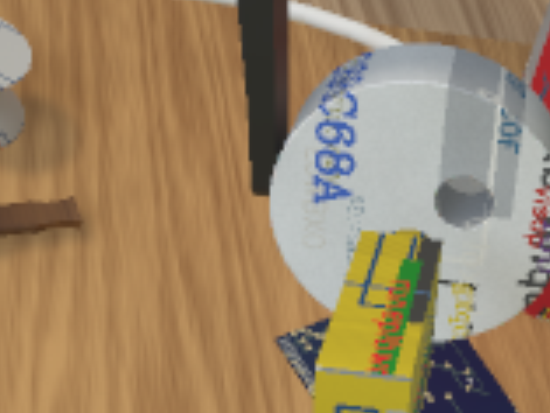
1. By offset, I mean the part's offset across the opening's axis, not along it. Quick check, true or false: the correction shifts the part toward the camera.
False

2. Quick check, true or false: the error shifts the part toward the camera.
True

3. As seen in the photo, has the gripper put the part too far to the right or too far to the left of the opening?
It has put it too far to the left.

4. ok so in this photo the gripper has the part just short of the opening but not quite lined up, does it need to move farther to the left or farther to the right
farther to the right
